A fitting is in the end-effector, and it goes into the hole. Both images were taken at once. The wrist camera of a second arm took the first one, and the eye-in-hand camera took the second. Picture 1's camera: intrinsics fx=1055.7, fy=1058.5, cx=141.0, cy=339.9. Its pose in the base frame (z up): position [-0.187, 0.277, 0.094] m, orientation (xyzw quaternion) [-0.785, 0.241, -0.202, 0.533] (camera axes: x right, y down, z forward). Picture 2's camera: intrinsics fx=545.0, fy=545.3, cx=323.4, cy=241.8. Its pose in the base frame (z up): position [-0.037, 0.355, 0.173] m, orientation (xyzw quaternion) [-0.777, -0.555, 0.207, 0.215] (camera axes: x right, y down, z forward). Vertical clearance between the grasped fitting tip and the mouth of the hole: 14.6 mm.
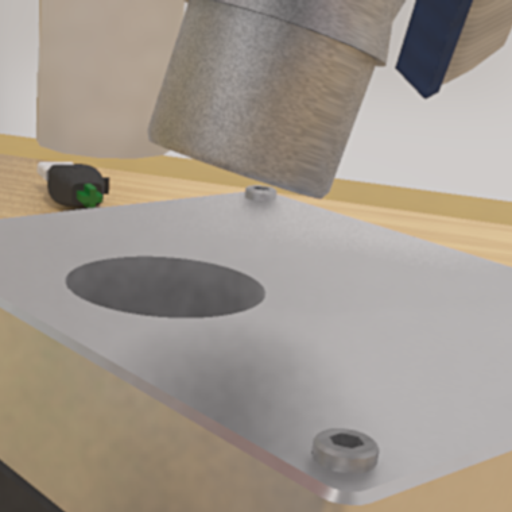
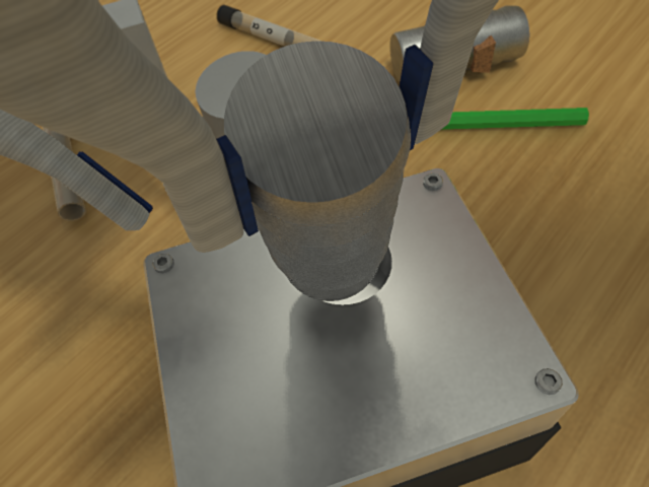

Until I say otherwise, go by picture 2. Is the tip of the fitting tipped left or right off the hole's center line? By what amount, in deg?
Left, 1 deg
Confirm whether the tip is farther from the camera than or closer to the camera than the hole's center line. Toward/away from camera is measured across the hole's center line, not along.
Closer
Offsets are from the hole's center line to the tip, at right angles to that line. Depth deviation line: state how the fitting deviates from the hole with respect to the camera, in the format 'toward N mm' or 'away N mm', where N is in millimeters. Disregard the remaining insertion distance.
toward 6.6 mm
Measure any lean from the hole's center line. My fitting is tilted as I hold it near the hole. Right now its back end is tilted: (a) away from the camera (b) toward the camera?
b
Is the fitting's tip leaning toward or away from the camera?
It's leaning away from the camera.
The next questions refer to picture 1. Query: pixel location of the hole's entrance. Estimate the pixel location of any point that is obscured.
[165, 284]
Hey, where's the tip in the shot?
[235, 169]
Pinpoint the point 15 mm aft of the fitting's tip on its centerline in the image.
[278, 43]
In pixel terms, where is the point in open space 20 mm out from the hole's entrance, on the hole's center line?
[177, 119]
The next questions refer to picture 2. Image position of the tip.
[330, 253]
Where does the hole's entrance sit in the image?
[343, 261]
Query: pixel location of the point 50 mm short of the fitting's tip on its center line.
[318, 148]
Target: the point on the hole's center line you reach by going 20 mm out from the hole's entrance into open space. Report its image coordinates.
[338, 214]
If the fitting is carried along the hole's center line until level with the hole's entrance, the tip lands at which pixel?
[334, 285]
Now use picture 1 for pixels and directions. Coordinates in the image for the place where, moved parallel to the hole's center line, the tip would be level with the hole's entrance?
[224, 287]
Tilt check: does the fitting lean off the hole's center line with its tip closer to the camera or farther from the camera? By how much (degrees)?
Closer, 8 deg
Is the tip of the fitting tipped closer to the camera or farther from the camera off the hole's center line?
Closer
